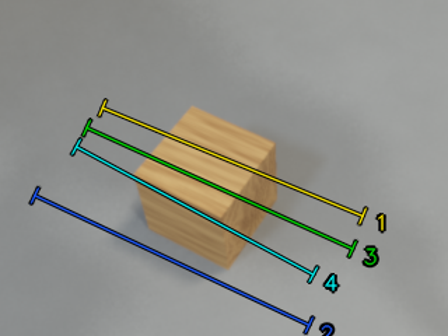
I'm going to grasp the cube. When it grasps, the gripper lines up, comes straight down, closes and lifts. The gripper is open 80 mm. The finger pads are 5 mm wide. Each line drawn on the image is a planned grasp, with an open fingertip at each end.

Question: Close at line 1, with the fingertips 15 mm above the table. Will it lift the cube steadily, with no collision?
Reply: Yes.
